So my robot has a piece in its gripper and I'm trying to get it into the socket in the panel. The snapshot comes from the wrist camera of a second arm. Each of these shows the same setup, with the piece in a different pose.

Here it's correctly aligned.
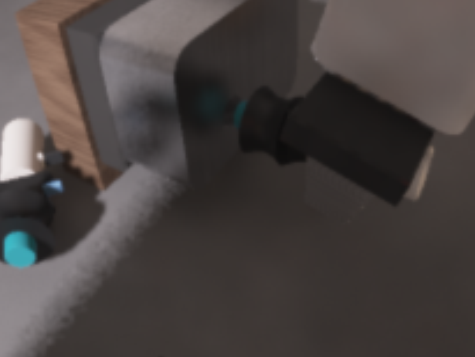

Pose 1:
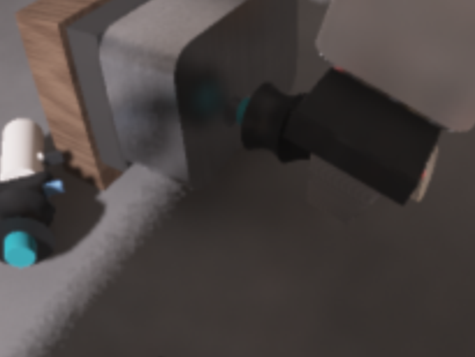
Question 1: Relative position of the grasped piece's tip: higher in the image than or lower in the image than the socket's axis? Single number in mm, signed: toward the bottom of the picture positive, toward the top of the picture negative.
-1
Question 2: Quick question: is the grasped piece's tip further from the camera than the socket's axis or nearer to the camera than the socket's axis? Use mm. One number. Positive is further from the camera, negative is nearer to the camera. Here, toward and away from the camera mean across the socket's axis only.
-1
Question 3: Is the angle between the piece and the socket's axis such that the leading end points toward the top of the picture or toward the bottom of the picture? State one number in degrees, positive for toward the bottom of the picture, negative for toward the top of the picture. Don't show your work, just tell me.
-1.0
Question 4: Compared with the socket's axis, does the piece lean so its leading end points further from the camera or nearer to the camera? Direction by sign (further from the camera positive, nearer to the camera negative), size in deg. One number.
1.3
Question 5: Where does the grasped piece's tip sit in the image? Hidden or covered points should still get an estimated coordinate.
(244, 111)
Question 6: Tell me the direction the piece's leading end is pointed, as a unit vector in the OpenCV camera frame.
[-0.87, -0.31, 0.38]

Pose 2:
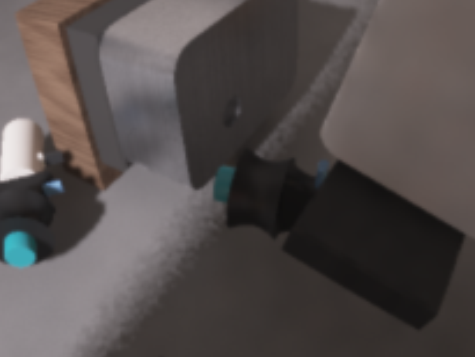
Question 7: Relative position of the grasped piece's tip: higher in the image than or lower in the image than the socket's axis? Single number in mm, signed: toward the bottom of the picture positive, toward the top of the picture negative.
20
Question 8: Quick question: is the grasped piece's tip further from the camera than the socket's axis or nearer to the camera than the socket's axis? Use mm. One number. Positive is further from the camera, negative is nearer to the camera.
-21
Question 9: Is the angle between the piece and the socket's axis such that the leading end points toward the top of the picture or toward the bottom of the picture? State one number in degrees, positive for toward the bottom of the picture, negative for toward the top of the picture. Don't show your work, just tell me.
6.5
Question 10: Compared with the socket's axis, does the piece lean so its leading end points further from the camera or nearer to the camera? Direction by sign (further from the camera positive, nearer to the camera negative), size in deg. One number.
-12.6
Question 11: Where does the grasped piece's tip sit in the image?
(218, 182)
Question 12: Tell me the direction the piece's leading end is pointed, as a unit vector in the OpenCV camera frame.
[-0.97, -0.21, 0.14]

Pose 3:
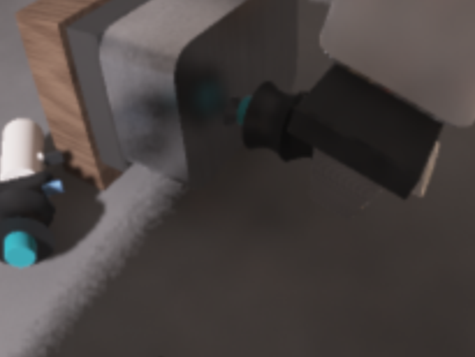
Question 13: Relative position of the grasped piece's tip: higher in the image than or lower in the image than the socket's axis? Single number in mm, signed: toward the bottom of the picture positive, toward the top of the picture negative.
-2
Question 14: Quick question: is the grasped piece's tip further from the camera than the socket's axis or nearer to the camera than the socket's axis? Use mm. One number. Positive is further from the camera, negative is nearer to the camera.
-1
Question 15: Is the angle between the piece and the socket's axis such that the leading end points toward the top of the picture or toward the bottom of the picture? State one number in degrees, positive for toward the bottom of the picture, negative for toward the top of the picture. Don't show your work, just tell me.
0.0
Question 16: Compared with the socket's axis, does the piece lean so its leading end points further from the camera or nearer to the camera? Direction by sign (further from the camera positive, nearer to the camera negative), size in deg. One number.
0.0
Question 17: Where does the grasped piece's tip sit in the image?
(244, 110)
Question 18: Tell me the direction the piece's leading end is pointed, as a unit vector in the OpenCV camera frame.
[-0.89, -0.29, 0.36]

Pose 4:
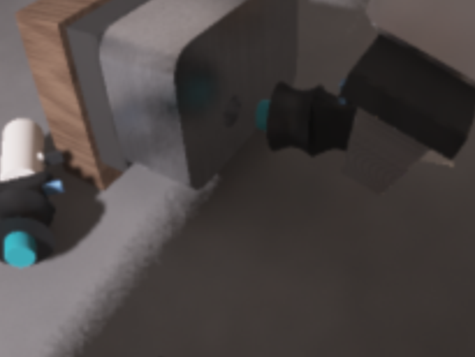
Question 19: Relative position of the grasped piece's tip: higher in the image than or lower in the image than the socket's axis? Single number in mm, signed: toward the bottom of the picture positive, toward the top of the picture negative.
-2
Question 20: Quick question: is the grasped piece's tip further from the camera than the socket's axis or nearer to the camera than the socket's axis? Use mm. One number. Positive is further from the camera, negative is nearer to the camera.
0
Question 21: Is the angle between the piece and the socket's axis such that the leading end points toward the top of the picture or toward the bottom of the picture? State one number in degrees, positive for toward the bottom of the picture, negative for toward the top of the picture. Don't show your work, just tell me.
10.4
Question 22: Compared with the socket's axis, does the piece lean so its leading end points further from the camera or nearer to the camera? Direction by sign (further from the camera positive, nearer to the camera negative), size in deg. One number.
-4.5
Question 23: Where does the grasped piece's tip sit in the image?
(260, 114)
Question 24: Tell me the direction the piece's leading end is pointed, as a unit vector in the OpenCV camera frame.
[-0.95, -0.12, 0.28]

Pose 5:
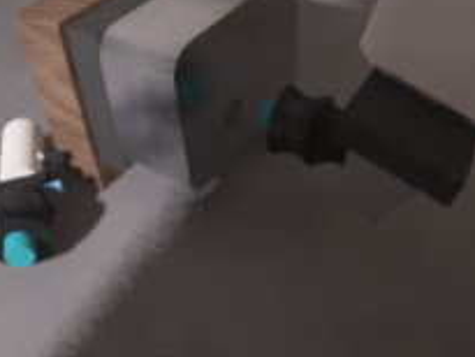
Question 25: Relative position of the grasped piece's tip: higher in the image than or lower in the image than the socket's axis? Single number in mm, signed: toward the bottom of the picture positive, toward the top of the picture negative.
-2
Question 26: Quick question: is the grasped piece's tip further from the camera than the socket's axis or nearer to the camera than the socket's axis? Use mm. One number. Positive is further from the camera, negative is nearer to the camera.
-1
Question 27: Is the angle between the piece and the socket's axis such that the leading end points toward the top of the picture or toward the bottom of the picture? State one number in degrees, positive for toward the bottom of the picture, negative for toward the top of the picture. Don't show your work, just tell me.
0.5
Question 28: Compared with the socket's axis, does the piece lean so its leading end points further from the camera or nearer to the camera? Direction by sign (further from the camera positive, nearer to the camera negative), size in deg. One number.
-0.7
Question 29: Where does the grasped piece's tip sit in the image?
(266, 114)
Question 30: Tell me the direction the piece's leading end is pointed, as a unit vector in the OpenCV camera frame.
[-0.89, -0.29, 0.35]

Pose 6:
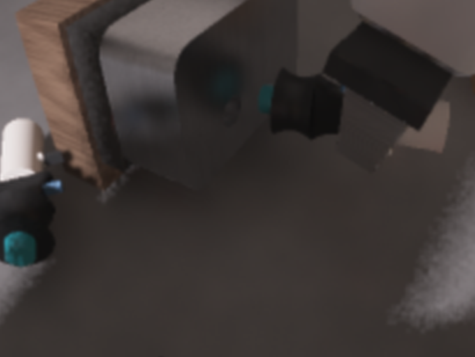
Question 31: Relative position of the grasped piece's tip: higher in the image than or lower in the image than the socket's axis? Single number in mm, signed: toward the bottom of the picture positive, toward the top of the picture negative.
-7
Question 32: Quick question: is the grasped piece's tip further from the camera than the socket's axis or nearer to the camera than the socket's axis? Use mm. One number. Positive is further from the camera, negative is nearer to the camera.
7
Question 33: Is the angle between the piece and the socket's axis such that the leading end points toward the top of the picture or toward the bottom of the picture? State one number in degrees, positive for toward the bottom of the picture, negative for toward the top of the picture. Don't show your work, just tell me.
8.3
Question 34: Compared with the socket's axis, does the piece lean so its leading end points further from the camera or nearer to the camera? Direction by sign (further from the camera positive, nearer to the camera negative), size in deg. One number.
-9.9
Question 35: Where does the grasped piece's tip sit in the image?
(262, 98)
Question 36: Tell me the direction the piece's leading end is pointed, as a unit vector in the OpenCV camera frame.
[-0.97, -0.16, 0.19]

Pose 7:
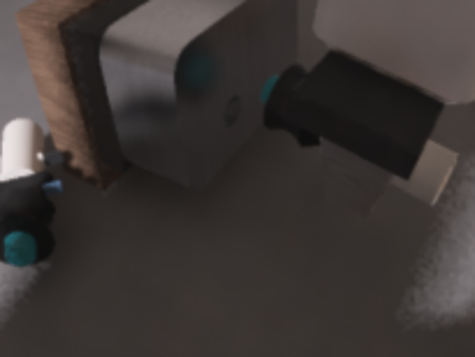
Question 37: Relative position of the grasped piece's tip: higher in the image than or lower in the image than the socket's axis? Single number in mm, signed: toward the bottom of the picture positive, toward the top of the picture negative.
-10
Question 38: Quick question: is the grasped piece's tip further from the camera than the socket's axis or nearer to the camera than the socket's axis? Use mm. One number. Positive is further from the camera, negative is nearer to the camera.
-1
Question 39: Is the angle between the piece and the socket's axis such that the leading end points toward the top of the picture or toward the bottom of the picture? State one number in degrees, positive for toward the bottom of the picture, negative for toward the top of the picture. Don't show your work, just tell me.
-9.7
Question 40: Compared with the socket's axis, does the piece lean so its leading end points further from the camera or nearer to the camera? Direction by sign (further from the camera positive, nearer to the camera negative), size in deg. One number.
1.2
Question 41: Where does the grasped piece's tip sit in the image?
(269, 89)
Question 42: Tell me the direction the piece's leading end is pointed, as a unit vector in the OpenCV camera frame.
[-0.82, -0.45, 0.36]
